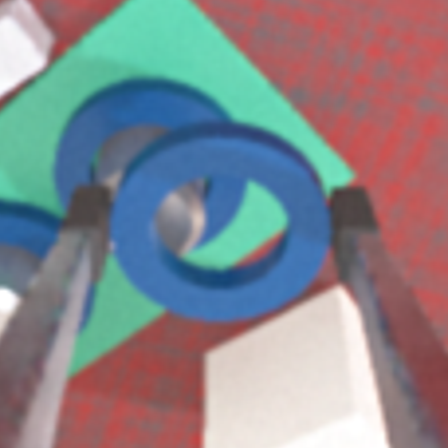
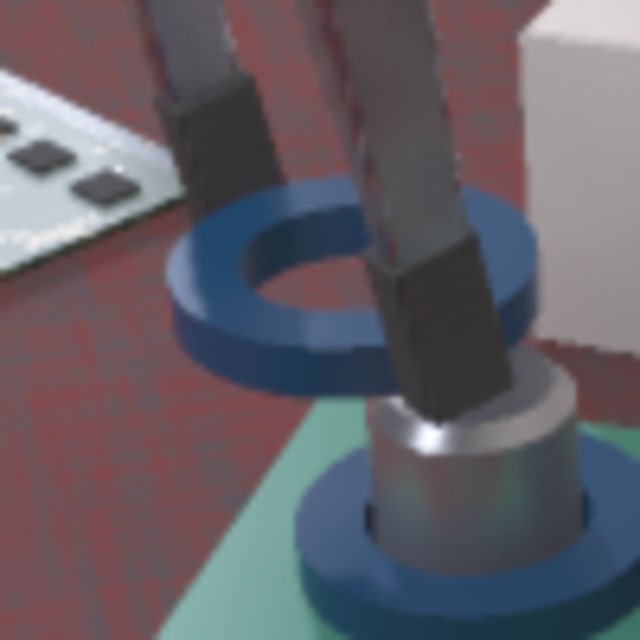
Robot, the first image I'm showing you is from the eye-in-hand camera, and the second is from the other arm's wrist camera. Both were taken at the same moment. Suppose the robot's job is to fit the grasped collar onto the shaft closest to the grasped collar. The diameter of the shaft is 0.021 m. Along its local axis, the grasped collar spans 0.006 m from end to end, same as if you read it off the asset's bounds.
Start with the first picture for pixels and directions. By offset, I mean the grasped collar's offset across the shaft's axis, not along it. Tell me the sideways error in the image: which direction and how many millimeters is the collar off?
Right, 13.1 mm

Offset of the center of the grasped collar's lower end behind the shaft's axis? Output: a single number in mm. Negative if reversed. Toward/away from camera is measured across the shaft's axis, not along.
-5.7

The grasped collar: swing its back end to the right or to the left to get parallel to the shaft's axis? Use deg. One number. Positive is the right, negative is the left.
0
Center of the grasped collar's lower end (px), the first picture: [220, 214]
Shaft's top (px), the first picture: [144, 224]
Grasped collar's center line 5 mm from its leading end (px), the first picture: [220, 231]
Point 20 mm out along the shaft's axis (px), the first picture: [137, 295]
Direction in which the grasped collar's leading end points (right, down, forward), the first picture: [0.01, -0.51, 0.86]
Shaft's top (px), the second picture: [469, 381]
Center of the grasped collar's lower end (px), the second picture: [356, 308]
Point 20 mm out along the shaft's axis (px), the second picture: [458, 199]
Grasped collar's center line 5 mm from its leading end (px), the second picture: [353, 265]
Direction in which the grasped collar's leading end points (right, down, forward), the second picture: [0.07, 0.92, 0.38]
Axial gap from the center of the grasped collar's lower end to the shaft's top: 3.8 mm
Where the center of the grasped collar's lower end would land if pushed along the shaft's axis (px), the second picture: [359, 342]
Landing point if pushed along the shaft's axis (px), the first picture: [220, 202]
